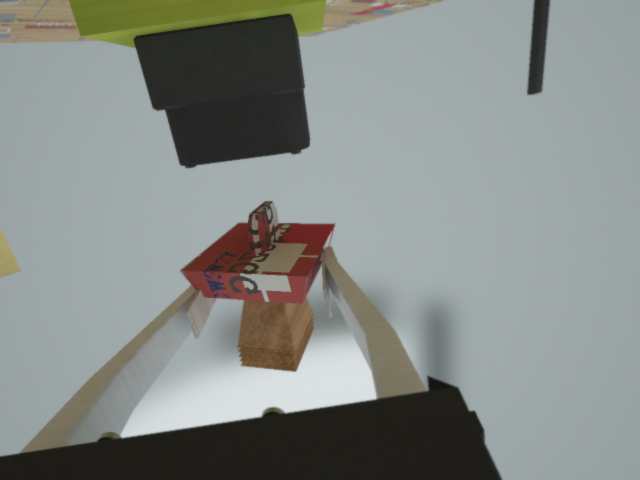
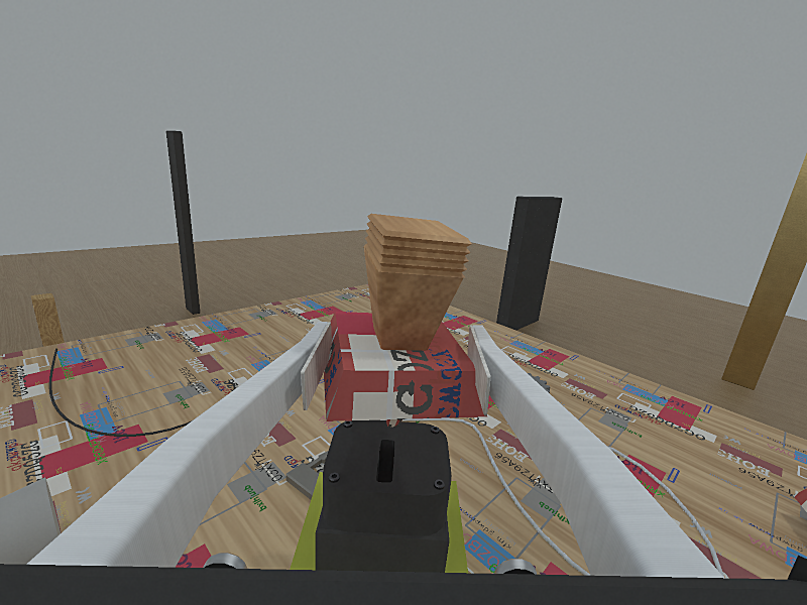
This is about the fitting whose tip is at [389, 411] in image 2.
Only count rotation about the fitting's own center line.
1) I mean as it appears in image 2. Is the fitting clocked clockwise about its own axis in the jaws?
No
